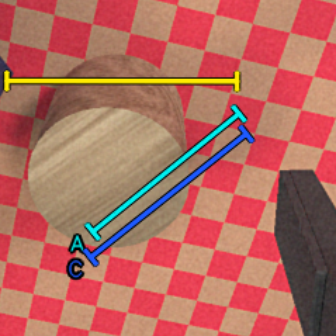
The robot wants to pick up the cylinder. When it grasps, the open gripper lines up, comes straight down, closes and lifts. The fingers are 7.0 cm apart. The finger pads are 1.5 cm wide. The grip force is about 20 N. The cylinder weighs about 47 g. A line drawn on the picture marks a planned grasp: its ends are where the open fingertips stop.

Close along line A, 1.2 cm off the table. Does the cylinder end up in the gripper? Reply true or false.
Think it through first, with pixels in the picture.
Open fingertips: (92, 231) and (238, 113)
Way in: clear.
The fingers overlap it by 3.3 cm from their tips.
They meet a corner or a slope.
That's too steep for friction to hold.
Answer: false
